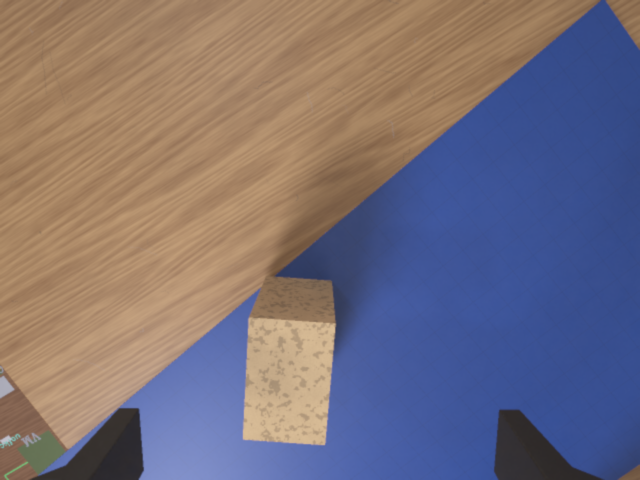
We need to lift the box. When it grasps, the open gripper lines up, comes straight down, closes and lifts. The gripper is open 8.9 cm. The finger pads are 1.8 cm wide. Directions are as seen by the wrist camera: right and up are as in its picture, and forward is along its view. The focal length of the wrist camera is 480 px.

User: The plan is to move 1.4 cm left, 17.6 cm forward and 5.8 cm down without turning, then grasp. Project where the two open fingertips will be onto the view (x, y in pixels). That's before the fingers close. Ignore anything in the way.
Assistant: (224, 415) and (368, 416)

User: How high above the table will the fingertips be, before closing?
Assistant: 4.8 cm

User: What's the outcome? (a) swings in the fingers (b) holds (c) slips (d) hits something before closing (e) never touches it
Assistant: b

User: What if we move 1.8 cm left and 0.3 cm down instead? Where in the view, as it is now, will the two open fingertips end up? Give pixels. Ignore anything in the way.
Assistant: (70, 451) and (424, 452)

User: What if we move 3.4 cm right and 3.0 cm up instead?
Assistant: (277, 318) and (632, 320)

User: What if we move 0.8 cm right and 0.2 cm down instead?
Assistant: (174, 446) and (529, 448)
